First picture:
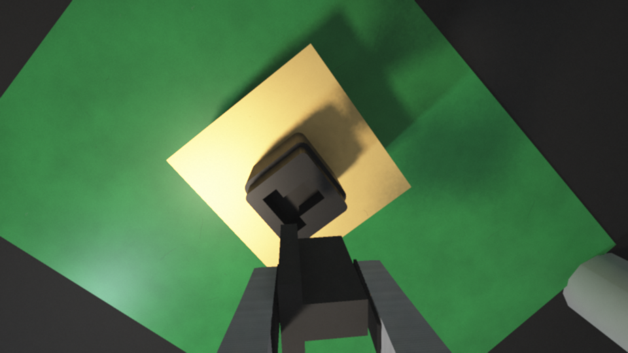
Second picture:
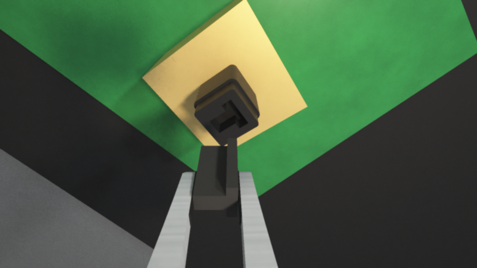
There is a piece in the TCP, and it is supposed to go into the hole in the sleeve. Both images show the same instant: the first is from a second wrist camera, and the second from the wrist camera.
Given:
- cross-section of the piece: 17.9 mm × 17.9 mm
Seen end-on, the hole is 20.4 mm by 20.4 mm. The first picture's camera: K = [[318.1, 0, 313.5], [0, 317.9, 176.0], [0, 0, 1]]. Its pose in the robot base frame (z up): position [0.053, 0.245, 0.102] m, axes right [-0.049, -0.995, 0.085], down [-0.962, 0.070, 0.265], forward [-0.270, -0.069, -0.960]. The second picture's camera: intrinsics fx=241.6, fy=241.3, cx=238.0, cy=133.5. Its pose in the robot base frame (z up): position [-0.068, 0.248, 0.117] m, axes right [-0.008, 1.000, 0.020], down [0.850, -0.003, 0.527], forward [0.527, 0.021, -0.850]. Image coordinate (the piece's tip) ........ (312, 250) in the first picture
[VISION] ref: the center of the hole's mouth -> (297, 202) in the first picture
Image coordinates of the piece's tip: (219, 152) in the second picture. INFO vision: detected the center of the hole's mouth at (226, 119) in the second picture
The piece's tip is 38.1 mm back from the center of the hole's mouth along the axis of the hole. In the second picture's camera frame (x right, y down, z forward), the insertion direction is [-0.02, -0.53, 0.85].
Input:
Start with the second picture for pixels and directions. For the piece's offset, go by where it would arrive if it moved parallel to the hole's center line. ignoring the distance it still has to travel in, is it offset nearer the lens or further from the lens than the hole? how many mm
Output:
nearer the lens, 1.3 mm
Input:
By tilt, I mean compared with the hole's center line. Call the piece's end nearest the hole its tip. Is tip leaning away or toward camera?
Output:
toward
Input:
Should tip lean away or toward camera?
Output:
away
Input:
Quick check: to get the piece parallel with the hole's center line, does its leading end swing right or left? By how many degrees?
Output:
0 degrees
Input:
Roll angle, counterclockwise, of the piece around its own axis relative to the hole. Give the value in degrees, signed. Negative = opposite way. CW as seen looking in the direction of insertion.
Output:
-35
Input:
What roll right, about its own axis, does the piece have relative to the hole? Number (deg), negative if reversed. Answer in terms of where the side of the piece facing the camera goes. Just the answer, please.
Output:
35
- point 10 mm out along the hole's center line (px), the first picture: (298, 211)
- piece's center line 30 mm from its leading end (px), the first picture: (323, 313)
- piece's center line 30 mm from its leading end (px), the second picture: (216, 198)
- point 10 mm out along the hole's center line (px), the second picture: (226, 127)
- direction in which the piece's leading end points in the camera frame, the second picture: [-0.02, -0.57, 0.82]
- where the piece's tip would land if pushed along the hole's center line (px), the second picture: (222, 117)
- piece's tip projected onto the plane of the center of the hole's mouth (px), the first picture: (305, 205)
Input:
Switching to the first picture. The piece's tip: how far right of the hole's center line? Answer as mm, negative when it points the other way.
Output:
3.0
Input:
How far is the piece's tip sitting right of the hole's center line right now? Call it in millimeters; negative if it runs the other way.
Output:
3.0
